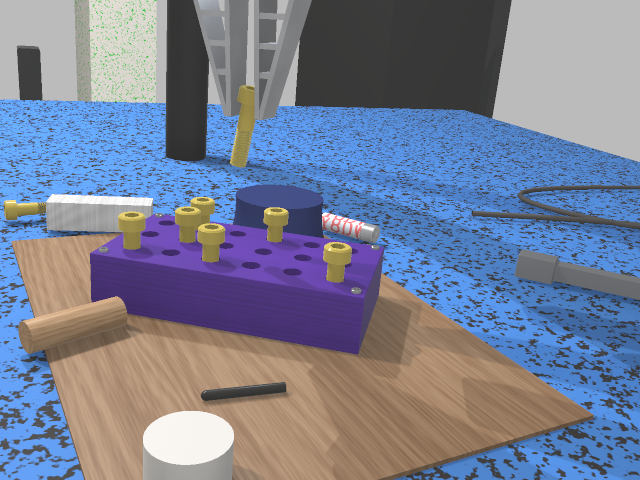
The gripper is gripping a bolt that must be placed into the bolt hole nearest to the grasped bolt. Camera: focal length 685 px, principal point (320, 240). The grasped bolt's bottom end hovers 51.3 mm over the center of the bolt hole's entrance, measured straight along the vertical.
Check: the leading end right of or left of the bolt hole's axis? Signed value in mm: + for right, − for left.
5.6
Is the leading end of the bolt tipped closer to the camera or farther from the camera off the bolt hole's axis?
farther
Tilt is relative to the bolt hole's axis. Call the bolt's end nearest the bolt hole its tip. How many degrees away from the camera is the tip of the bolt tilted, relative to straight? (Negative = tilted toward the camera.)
5.3°
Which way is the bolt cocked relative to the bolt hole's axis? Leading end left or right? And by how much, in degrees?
8.3° left
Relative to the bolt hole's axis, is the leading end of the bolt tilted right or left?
left
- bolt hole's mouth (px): (225, 245)
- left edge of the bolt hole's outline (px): (216, 245)
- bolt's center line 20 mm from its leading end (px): (244, 132)
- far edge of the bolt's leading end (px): (238, 162)
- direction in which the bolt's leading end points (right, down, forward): [-0.24, 0.89, 0.39]
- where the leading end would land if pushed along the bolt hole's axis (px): (234, 246)
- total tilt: 9.9°
